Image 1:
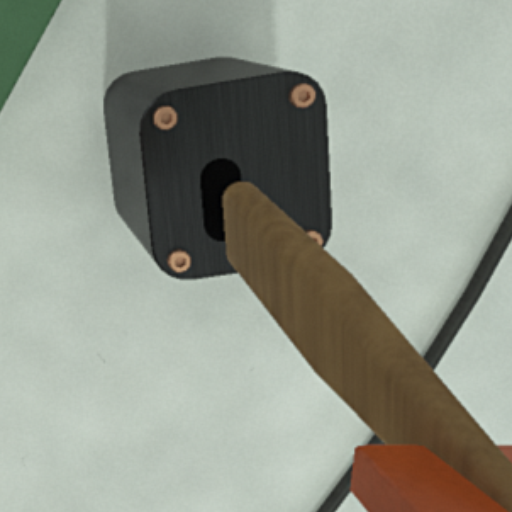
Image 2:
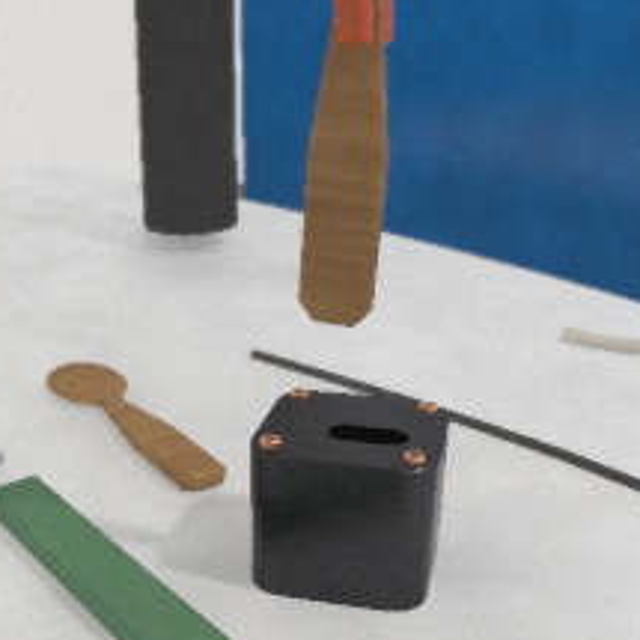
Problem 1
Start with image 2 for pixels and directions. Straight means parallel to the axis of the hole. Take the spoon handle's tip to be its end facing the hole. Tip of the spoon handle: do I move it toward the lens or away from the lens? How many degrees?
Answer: Toward the lens, 3.4°

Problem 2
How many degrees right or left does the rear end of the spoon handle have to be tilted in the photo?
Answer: 3.9° left.

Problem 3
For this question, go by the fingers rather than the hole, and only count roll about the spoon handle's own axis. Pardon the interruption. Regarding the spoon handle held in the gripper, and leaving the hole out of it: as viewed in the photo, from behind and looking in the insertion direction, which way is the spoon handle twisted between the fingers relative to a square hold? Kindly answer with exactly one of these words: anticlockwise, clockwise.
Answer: anticlockwise

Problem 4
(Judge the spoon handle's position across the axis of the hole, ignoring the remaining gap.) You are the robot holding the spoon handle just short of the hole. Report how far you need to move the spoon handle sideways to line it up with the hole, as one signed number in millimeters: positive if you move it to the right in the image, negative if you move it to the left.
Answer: +8.3 mm

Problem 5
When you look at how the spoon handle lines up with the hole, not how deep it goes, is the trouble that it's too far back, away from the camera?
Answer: No

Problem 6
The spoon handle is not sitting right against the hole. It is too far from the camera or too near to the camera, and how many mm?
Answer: Too near to the camera, by 6.9 mm.

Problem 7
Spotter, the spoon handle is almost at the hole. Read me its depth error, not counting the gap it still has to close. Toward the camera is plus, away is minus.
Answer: +6.9 mm
